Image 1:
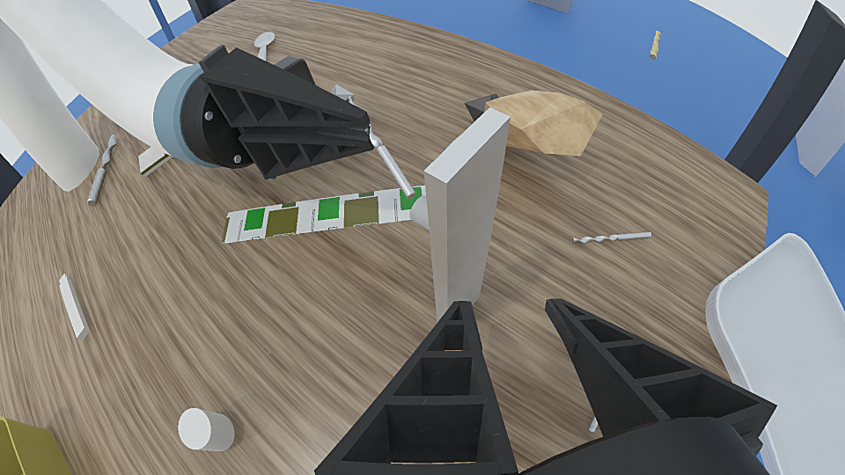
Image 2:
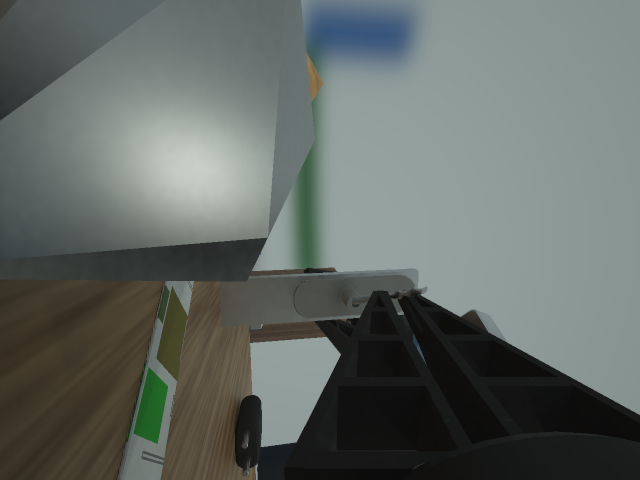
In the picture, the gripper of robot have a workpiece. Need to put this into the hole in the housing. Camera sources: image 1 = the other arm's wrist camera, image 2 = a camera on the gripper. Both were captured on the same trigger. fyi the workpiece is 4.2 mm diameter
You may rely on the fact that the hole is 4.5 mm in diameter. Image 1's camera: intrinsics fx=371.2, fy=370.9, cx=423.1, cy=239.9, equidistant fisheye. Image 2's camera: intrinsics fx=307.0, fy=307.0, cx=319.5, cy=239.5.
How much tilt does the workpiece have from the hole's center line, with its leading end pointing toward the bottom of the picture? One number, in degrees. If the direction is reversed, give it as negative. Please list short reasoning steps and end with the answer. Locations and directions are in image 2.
Leading end at (354, 301)
50 mm back along its center line: (409, 292)
If it were straight, that would be at (386, 337)
The difference has a component of 40.0 px toward the top of the picture
At about 2.32 px/mm, that's 40.0 / 2.32 = 17.2 mm
Its back end leans asin(17.2 / 50) = 20° that way, so its leading end points toward the bottom of the picture
So: 20

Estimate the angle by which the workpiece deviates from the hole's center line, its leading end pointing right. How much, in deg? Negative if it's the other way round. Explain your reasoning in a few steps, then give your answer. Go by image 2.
Leading end at (354, 301)
50 mm back along its center line: (409, 292)
If it were straight, that would be at (386, 337)
The difference has a component of 26.8 px right
At about 2.29 px/mm, that's 26.8 / 2.29 = 11.7 mm
Its back end leans asin(11.7 / 50) = 14° that way, so its leading end points left
So: -14

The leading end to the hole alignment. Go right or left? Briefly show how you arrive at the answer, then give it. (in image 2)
Leading end at (354, 301), hole at (355, 303)
Gap along the axis ≈ 6.9 mm
Pushed straight in, it lands at (351, 297)
Its miss has a component of 4.3 px left
Scale that way ≈ 1.64 px/mm
Offset = 4.3 / 1.64 = 2.6 mm
So: right

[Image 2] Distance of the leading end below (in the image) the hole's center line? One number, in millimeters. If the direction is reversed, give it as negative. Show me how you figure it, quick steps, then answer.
Leading end at (354, 301), hole at (355, 303)
Gap along the axis ≈ 6.9 mm
Pushed straight in, it lands at (351, 297)
Its miss has a component of 6.6 px toward the top of the picture
Scale that way ≈ 1.64 px/mm
Offset = 6.6 / 1.64 = 4.0 mm
So: -4.0

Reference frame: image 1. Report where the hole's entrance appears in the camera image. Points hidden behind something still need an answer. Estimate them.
(418, 207)

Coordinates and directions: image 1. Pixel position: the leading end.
(411, 196)

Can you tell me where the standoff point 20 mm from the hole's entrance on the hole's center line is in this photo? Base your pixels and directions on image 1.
(380, 184)

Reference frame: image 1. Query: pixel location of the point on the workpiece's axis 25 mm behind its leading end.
(382, 150)

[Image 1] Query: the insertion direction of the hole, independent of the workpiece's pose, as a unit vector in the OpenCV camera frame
[0.78, 0.51, -0.36]

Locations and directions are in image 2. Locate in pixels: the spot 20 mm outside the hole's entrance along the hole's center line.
(365, 315)

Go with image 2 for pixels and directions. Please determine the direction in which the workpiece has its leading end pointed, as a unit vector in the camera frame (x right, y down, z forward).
[-0.37, 0.25, 0.90]

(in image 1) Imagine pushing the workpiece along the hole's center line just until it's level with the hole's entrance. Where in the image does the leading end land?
(425, 204)
